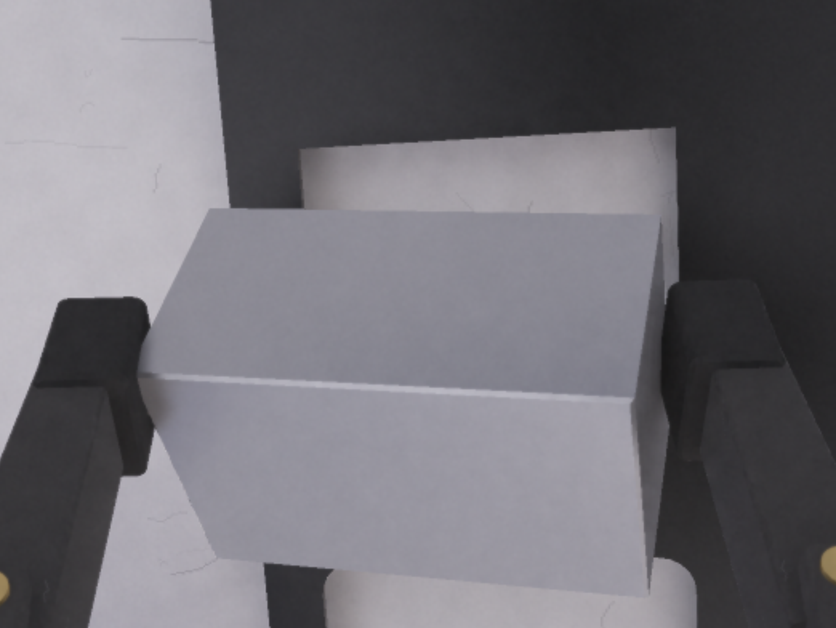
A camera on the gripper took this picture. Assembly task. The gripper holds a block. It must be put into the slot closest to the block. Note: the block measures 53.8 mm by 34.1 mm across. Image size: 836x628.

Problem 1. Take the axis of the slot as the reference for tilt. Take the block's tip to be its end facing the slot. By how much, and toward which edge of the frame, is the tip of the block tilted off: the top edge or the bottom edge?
34° toward the top edge

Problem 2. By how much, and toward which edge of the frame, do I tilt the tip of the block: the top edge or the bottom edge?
34° toward the bottom edge

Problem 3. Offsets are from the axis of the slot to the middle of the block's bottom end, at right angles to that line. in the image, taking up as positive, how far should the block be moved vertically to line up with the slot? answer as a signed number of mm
+2.3 mm

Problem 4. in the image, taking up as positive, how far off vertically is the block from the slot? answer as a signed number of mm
-2.3 mm

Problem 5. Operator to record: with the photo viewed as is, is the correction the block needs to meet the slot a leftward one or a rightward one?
Rightward

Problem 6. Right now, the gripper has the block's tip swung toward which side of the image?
Right

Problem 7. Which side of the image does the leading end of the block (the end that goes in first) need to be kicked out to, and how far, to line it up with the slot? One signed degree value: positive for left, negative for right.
7°

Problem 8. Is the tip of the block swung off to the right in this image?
Yes.
